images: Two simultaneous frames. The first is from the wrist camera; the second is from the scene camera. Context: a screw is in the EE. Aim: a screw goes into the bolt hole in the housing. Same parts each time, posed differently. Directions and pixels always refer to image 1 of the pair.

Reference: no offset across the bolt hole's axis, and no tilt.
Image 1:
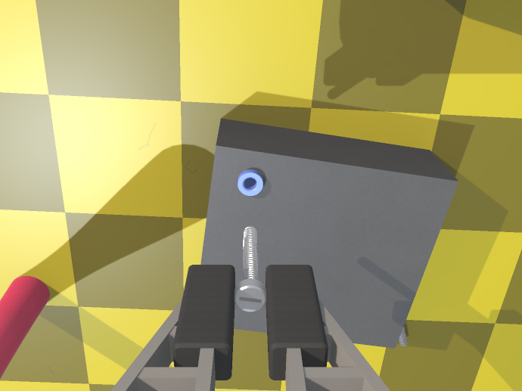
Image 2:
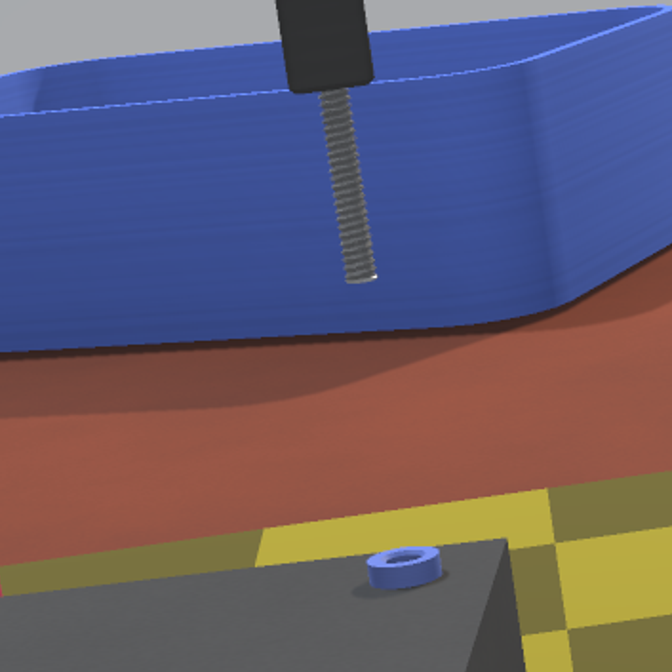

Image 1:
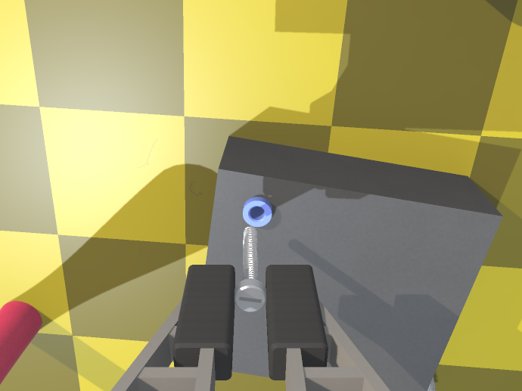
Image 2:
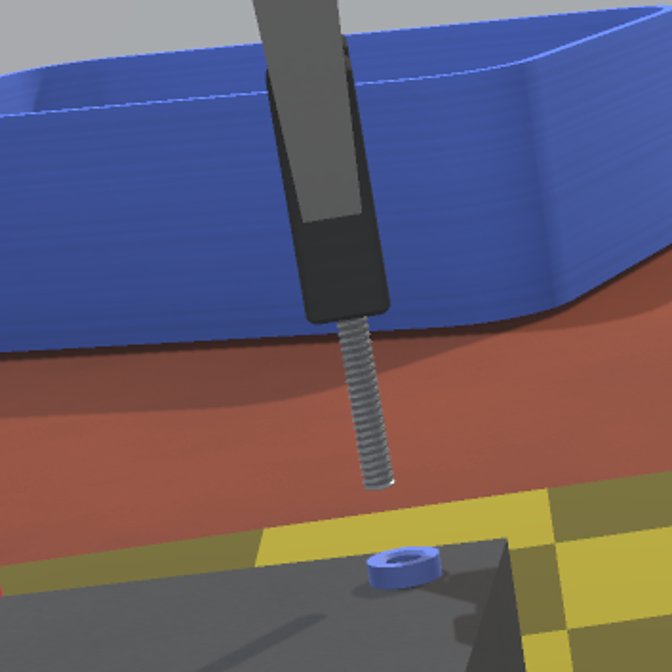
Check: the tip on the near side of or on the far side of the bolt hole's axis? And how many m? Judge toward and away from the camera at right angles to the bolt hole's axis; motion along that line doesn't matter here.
0.0013 m to the far side
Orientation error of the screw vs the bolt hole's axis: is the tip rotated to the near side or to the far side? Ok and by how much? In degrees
1° to the near side
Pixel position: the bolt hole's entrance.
(257, 213)

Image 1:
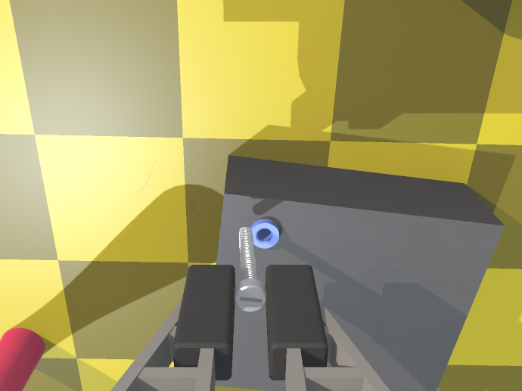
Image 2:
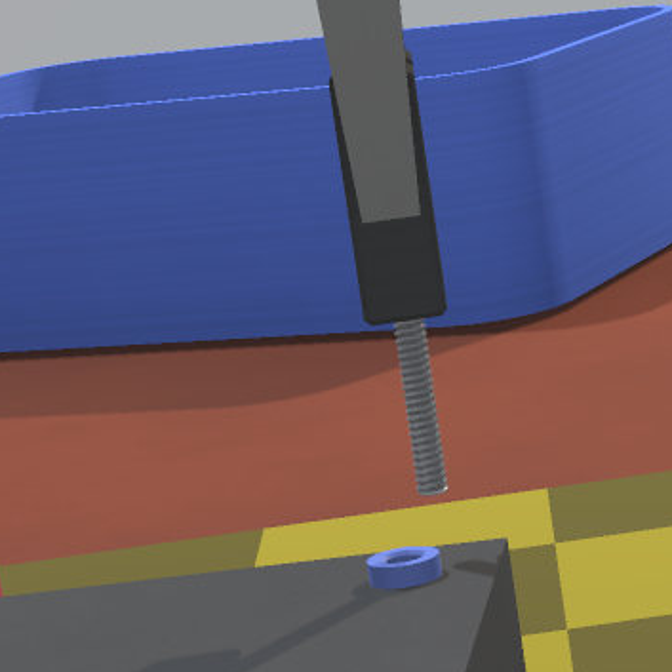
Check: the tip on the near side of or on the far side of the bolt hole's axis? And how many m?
0.0036 m to the near side
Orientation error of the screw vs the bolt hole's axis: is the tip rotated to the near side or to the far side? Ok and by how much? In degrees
0°
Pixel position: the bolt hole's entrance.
(264, 235)

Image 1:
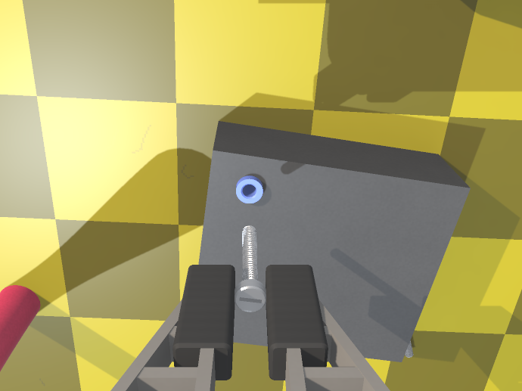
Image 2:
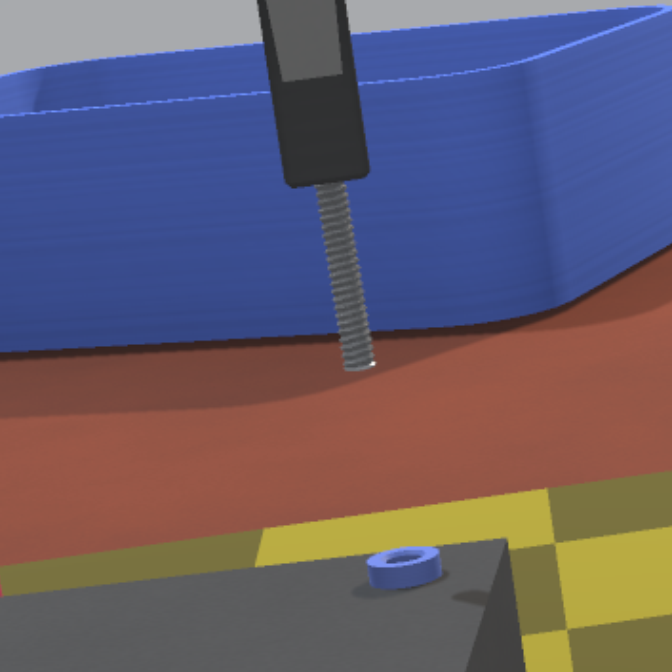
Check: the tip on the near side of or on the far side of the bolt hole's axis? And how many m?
0.0013 m to the far side
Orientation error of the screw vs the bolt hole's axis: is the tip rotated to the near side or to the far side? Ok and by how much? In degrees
1° to the near side
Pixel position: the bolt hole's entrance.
(249, 191)

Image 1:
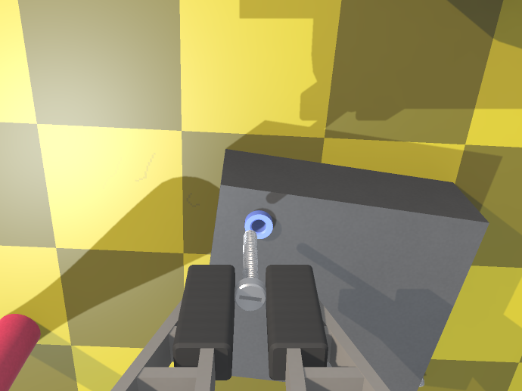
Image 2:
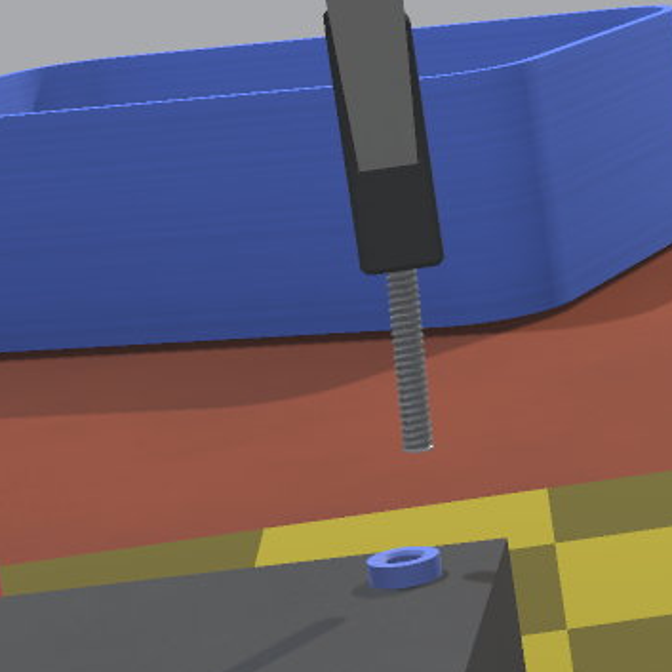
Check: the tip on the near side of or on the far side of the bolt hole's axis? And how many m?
0.0029 m to the near side
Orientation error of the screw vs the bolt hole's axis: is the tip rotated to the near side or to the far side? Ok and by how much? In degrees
3° to the far side
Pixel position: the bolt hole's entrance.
(258, 226)
